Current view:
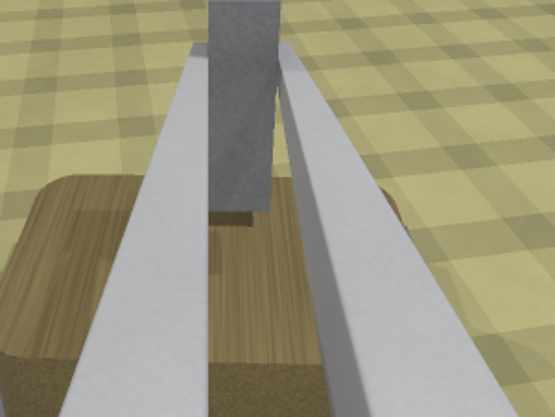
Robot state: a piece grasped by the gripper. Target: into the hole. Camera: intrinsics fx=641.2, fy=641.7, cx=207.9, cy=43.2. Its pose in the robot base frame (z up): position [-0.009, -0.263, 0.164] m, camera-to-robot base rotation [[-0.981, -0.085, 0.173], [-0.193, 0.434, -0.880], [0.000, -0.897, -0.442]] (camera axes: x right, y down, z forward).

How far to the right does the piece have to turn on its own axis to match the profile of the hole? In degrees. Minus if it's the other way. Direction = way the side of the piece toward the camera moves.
-2

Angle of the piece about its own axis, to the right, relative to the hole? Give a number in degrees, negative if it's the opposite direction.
+2

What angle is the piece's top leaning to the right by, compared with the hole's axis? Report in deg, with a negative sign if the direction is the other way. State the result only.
0

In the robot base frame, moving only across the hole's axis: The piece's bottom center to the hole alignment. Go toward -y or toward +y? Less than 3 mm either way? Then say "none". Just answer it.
-y

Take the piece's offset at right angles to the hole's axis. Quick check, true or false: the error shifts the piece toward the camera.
True

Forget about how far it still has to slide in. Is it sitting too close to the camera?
Yes

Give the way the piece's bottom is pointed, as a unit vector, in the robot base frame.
[0.00, 0.00, -1.00]

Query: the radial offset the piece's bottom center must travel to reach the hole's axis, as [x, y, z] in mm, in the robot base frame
[5.9, -20.0, 0.0]

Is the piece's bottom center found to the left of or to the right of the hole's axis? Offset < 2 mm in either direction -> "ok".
Right

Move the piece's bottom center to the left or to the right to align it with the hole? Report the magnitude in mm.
Left, 2.8 mm

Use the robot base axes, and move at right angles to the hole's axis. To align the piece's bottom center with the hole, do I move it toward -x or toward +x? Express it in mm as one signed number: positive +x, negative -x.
+5.9

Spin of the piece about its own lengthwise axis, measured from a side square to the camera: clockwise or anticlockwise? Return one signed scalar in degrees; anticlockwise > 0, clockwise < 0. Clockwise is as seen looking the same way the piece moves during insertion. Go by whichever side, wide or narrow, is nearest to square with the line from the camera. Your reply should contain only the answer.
+3

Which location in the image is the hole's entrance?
[226, 207]

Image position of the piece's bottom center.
[237, 191]

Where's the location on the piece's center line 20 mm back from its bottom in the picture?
[239, 120]

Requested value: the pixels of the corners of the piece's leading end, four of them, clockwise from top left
[208, 173], [264, 173], [269, 211], [208, 211]

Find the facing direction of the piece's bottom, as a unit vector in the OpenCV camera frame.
[0.00, 0.90, 0.44]

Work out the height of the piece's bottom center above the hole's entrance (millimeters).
22.7 mm

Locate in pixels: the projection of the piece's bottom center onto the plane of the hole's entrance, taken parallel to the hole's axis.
[235, 263]
